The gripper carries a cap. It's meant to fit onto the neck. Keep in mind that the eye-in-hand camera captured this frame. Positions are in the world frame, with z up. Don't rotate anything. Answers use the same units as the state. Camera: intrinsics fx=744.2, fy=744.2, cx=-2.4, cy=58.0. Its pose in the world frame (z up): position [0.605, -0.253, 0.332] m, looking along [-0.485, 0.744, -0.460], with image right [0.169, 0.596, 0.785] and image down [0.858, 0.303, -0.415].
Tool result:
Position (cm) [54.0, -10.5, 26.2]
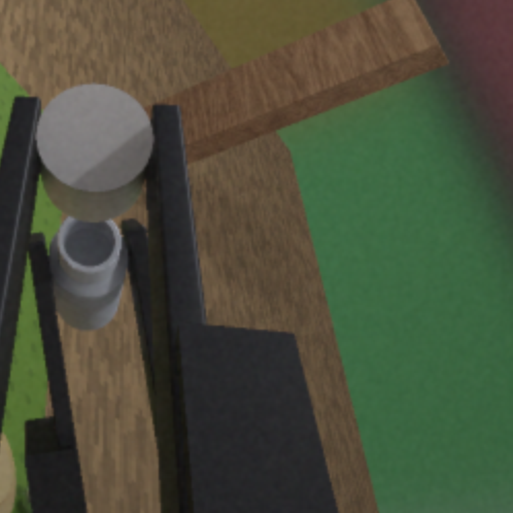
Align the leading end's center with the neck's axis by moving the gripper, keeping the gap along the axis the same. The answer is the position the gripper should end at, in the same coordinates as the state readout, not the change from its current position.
[54.0, -10.5, 26.2]
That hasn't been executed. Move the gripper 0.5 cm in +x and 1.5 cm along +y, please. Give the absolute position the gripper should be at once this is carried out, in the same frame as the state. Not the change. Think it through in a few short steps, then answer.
Now at [54.0, -10.5, 26.2]
Move by [0.5, 1.5, 0.0]
x: 54.0 + 0.5 = 54.5
y: -10.5 + 1.5 = -9.0
z: 26.2 + 0.0 = 26.2
Answer: [54.5, -9.0, 26.2]
